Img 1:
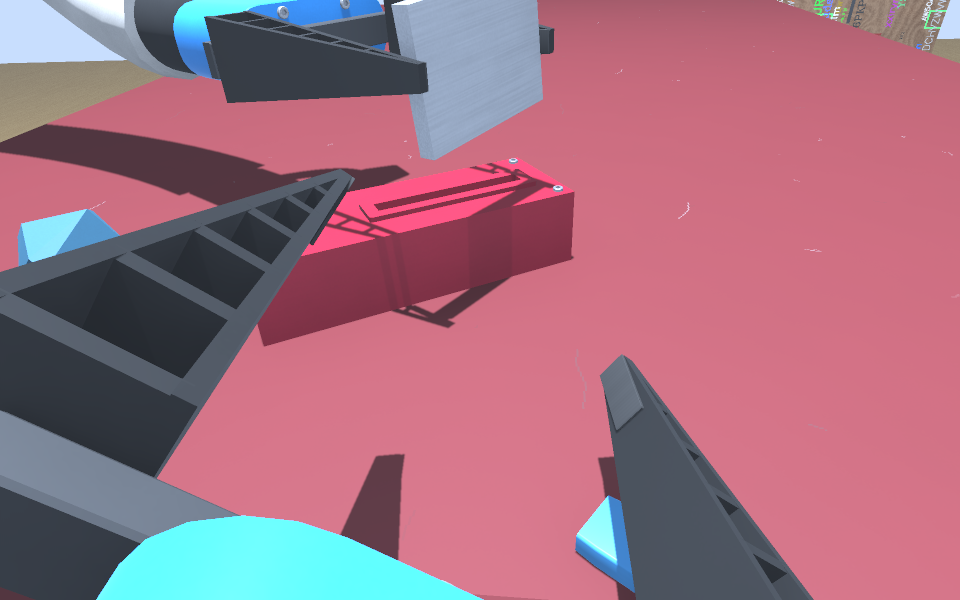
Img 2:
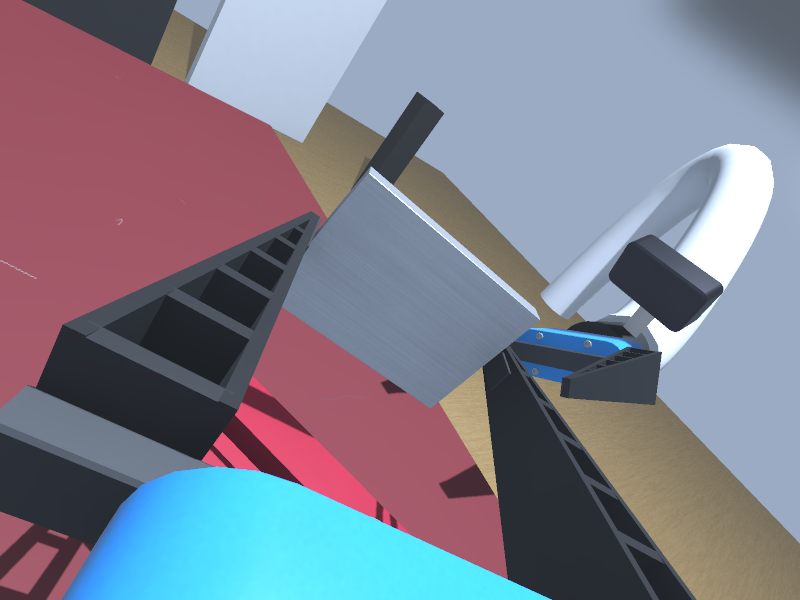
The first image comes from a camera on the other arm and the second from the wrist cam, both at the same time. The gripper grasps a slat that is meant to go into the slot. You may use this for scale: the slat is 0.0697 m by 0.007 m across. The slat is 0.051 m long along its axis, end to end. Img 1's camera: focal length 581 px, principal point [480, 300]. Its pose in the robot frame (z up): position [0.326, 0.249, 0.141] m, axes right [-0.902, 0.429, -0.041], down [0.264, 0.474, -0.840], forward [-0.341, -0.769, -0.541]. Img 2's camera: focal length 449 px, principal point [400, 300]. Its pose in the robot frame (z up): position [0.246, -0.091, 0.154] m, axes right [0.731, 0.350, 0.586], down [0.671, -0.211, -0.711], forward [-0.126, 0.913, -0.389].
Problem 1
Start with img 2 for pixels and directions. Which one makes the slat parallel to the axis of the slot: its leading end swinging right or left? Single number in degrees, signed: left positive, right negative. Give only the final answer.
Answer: -6

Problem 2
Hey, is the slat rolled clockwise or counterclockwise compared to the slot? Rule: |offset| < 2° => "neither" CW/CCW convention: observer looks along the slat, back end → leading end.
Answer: counterclockwise

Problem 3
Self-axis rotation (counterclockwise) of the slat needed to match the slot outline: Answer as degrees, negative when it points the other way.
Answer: -26

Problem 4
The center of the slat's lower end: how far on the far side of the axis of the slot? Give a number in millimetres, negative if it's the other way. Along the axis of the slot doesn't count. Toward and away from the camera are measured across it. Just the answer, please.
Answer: 27.7

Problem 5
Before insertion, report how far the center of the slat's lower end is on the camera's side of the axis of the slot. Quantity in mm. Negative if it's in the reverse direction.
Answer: -27.7
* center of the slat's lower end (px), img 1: [486, 126]
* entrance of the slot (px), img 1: [449, 191]
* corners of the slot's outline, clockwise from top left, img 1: [373, 204], [513, 174], [521, 179], [378, 210]
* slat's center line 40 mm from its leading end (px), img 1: [473, 16]
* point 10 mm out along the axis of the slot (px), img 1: [448, 170]
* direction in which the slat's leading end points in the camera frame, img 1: [0.12, 0.81, 0.58]
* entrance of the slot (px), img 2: [272, 467]
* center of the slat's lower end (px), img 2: [355, 350]
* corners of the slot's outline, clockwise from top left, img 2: [186, 394], [205, 384], [358, 541], [346, 561]
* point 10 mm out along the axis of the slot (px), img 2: [287, 449]
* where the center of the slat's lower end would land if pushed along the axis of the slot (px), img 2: [303, 414]
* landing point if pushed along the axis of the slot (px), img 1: [489, 208]

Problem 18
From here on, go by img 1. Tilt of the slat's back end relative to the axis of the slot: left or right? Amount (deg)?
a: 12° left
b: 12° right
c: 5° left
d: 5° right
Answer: c

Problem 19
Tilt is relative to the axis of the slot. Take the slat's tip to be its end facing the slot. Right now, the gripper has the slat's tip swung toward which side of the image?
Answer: Right

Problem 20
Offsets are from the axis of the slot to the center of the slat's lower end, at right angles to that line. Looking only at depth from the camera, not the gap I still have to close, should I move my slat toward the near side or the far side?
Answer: Toward the far side.

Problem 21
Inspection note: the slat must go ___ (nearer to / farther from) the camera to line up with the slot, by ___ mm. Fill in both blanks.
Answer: Farther from, 22.0 mm
